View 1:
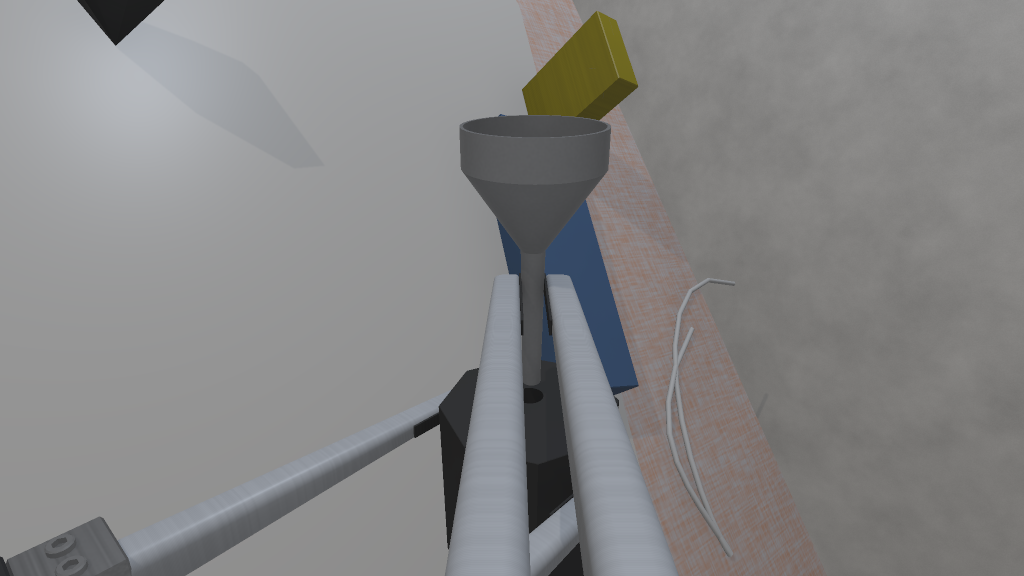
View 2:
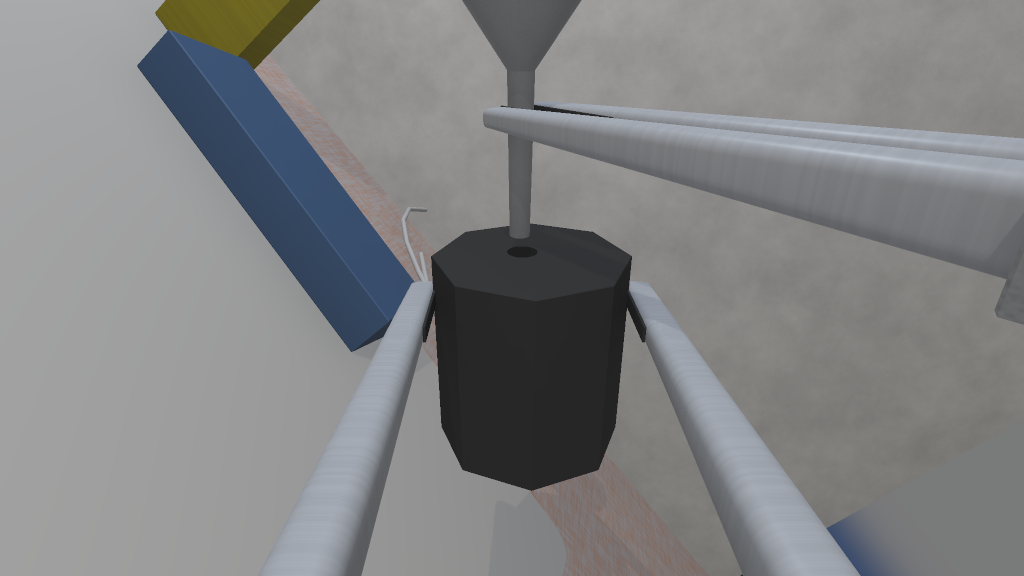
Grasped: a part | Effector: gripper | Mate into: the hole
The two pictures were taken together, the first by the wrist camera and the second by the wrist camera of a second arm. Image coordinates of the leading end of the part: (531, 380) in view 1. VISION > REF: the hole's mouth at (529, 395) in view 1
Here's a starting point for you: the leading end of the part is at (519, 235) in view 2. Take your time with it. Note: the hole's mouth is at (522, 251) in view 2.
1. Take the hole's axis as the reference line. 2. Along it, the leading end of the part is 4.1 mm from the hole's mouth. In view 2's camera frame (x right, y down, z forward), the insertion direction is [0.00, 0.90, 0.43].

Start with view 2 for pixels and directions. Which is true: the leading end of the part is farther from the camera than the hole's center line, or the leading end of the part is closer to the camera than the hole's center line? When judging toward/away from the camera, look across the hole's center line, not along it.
Farther

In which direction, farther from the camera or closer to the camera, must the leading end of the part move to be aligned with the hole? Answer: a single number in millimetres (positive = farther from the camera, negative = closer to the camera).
-1.5

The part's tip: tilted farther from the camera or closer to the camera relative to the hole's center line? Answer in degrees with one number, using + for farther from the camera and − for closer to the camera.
0

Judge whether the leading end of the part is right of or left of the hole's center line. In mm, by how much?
Left, 0.7 mm

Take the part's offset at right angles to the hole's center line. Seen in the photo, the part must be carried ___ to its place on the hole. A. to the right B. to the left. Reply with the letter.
A
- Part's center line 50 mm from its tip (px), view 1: (533, 213)
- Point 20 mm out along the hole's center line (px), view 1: (530, 334)
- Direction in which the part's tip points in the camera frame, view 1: [0.00, 0.91, 0.41]
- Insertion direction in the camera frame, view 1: [0.00, 0.91, 0.41]
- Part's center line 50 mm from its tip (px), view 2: (521, 23)
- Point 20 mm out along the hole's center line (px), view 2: (523, 175)
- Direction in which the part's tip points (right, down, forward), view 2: [0.00, 0.90, 0.43]
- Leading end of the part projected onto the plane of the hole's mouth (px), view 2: (519, 249)
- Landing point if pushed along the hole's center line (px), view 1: (531, 392)

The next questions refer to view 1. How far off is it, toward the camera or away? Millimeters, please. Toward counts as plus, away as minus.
-1.6 mm

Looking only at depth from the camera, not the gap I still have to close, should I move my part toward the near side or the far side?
Toward the near side.
